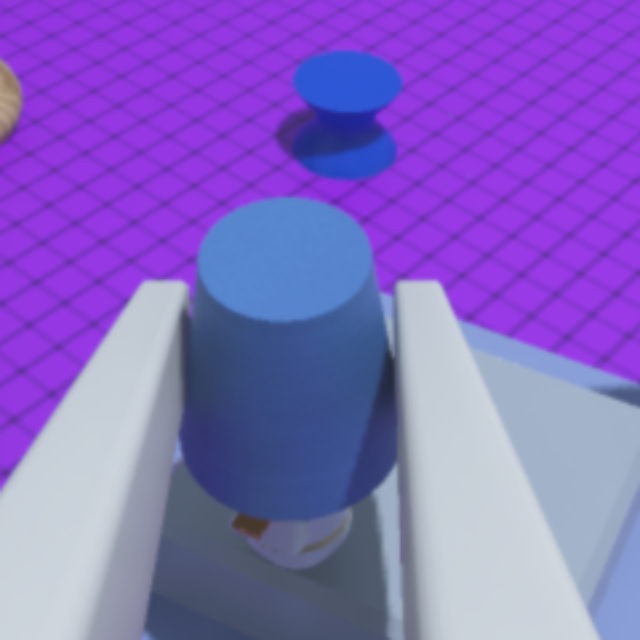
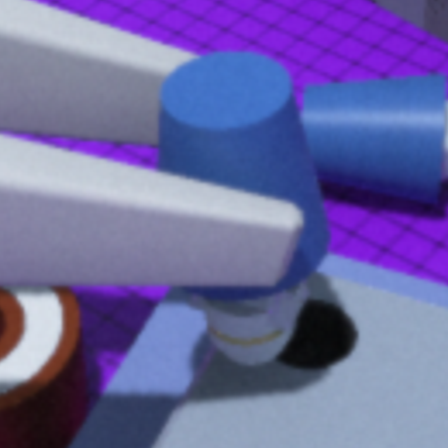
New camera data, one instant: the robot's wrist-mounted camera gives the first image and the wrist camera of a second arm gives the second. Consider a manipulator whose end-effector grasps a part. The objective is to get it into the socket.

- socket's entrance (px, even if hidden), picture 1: (286, 481)
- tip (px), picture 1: (297, 535)
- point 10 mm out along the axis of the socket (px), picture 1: (286, 432)
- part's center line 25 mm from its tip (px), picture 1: (292, 418)
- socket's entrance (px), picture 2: (309, 333)
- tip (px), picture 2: (252, 342)
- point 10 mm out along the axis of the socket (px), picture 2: (310, 293)
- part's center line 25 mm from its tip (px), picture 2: (241, 233)
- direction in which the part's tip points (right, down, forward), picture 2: [0.07, 0.78, 0.62]
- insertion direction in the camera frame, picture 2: [-0.01, 0.76, 0.65]
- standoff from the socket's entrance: 1 mm
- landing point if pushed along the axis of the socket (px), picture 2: (252, 344)
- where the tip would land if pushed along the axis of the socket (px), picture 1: (297, 537)

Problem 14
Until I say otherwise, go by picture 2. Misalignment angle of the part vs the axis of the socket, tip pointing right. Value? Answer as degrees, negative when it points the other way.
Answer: 4.5

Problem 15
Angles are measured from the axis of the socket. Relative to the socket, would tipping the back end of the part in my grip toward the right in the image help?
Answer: Yes

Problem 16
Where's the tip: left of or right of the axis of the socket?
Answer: left

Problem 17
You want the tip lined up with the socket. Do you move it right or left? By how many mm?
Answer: 10 mm right

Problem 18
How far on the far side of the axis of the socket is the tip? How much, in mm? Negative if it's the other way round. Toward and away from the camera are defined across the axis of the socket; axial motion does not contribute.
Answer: -3

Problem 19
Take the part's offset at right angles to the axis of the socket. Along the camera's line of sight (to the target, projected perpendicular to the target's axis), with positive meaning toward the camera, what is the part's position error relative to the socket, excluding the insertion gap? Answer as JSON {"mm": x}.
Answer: {"mm": 3}

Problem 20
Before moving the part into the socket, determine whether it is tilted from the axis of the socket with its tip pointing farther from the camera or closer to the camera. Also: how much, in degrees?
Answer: 1.8° closer

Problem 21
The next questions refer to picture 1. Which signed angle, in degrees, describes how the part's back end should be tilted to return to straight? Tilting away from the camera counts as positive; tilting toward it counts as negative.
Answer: +4.3°

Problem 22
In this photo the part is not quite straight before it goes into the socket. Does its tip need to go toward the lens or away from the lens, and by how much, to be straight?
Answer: Toward the lens, 4.3°
